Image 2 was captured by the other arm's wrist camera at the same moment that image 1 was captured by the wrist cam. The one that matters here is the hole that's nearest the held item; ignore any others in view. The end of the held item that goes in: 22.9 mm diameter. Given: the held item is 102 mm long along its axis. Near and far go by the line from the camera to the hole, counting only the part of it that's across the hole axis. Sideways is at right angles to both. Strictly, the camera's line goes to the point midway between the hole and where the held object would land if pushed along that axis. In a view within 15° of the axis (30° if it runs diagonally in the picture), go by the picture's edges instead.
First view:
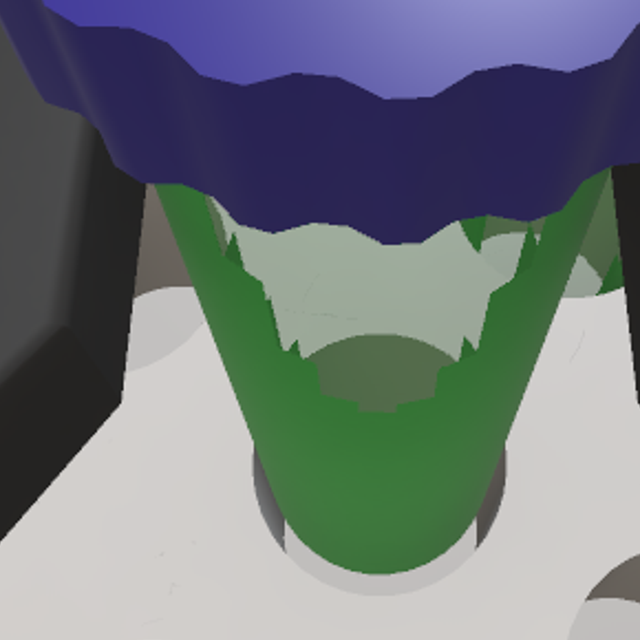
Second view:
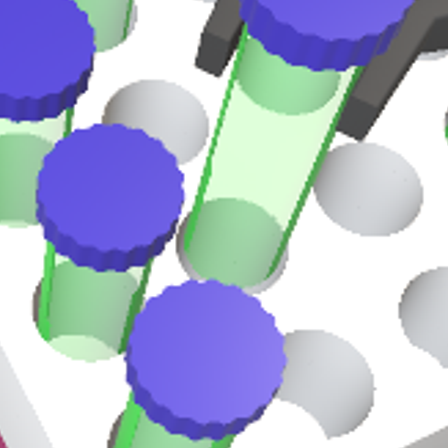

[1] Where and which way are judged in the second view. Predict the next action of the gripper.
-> It's lined up and straight, so push it straight in.
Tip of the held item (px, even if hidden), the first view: [379, 457]
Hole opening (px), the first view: [379, 457]
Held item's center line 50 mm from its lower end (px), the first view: [379, 290]
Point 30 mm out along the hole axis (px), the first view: [378, 378]
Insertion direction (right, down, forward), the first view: [0.00, 0.51, 0.86]
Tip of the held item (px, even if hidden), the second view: [232, 246]
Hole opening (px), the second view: [231, 247]
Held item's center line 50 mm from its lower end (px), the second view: [272, 134]
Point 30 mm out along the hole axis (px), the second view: [255, 183]
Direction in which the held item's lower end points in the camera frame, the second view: [0.00, 0.45, 0.89]
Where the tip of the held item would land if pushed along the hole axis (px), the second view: [232, 246]
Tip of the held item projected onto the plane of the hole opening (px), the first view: [379, 458]
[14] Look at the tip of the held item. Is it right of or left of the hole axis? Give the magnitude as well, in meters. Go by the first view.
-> 0.0000 m
